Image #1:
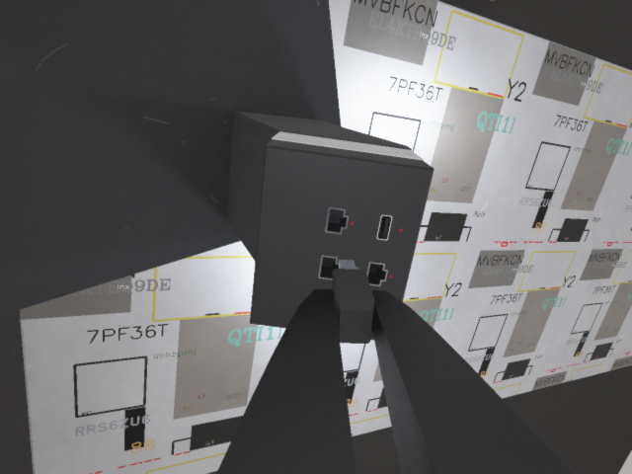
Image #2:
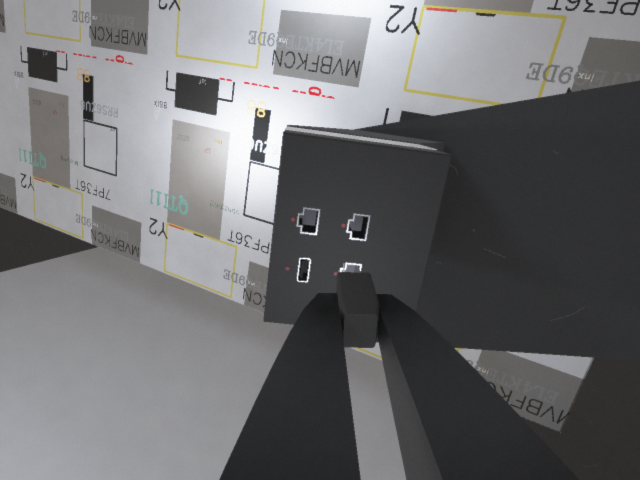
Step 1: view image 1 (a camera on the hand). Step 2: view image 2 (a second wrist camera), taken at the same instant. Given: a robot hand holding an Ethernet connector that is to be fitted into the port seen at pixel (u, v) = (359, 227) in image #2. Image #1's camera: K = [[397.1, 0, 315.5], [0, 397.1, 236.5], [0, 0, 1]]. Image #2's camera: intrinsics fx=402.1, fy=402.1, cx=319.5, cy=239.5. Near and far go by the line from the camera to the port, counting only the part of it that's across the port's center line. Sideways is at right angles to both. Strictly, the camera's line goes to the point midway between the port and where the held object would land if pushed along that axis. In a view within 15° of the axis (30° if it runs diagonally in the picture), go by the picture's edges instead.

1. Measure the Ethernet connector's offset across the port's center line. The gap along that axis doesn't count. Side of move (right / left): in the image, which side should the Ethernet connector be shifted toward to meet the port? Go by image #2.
Right
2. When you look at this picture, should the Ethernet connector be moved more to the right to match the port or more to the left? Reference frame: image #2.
right
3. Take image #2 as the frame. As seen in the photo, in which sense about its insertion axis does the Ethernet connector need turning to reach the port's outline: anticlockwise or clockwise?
clockwise
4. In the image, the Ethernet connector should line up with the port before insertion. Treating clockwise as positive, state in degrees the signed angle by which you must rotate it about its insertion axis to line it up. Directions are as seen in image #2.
+6°
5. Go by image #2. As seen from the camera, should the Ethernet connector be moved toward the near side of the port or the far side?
near
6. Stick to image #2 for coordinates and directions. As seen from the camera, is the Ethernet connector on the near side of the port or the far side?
far
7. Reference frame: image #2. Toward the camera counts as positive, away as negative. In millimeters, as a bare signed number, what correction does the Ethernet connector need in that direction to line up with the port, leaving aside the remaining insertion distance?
9
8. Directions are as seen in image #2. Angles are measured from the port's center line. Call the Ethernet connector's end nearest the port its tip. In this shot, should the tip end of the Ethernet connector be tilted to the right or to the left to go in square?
It should be tilted to the left.
